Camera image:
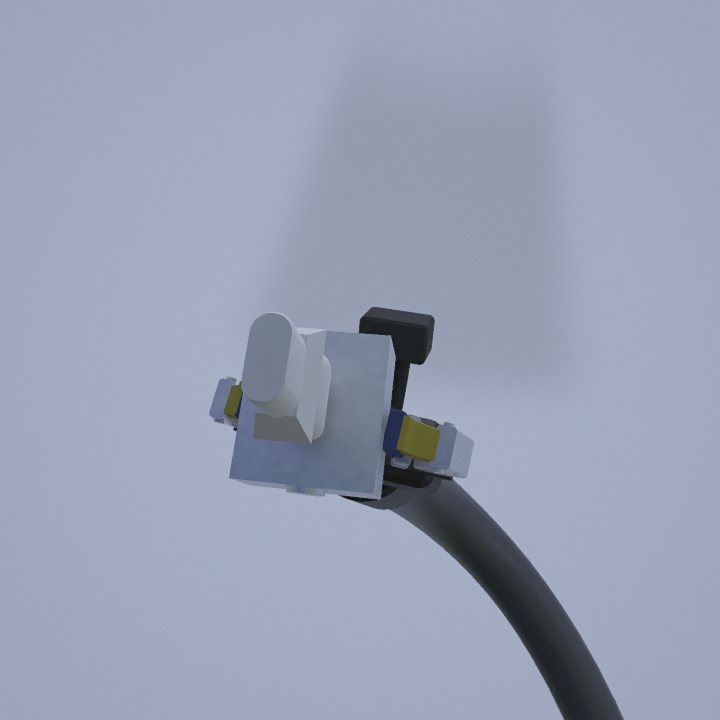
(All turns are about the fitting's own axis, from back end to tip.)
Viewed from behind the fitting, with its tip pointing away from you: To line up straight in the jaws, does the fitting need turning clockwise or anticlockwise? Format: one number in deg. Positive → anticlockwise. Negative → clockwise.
8
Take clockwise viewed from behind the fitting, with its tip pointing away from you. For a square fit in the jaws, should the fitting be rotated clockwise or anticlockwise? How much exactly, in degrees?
8° anticlockwise
